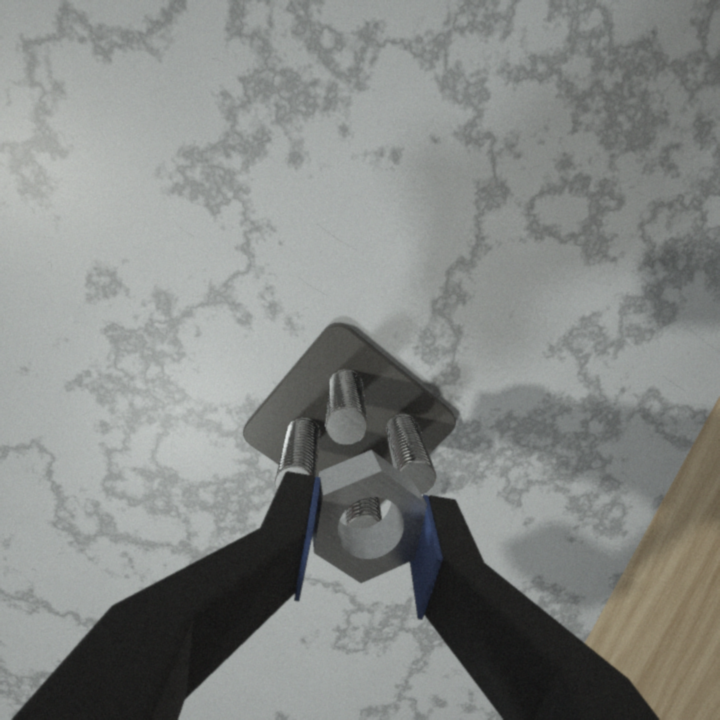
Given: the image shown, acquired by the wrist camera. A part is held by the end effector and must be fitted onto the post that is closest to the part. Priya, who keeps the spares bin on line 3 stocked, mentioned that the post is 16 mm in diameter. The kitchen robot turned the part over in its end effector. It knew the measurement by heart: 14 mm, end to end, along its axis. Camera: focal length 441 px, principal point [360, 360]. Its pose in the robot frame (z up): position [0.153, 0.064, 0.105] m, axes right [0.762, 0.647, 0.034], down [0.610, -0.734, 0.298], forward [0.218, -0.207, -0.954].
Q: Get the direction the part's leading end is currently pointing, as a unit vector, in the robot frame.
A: [-0.01, -0.18, -0.98]

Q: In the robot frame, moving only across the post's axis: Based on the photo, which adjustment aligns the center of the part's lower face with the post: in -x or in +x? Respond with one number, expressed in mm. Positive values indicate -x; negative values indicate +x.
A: 3.0

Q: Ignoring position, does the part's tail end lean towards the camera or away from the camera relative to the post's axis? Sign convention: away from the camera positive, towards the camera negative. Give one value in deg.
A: -7

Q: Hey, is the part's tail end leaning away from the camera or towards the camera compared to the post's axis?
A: Towards

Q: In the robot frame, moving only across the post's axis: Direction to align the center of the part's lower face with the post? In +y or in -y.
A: -y

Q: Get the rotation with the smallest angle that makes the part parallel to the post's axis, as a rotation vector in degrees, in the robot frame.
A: [10, -1, 0]

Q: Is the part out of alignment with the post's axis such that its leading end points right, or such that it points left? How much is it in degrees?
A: Left, 7°

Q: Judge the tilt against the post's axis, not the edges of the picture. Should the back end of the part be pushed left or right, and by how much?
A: Left, 7°
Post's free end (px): [346, 426]
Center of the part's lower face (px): [362, 501]
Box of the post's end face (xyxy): [327, 408, 366, 444]
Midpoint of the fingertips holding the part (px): [365, 513]
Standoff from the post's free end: 45.8 mm
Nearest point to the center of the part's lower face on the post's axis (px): [347, 501]
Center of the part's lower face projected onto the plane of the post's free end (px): [357, 426]
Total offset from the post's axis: 4.0 mm
